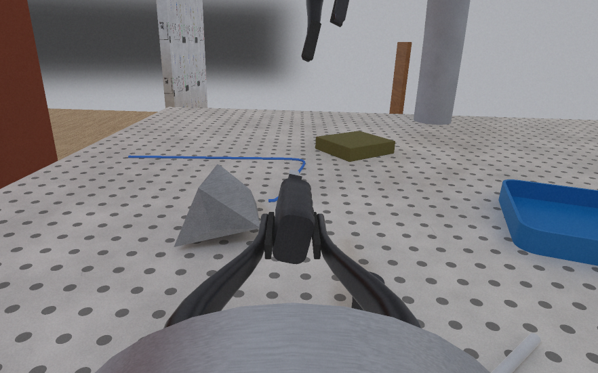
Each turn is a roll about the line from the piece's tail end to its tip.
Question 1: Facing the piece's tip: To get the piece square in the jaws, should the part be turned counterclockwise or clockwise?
clockwise

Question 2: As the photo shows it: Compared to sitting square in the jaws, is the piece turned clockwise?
yes

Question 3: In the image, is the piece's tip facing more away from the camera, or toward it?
away
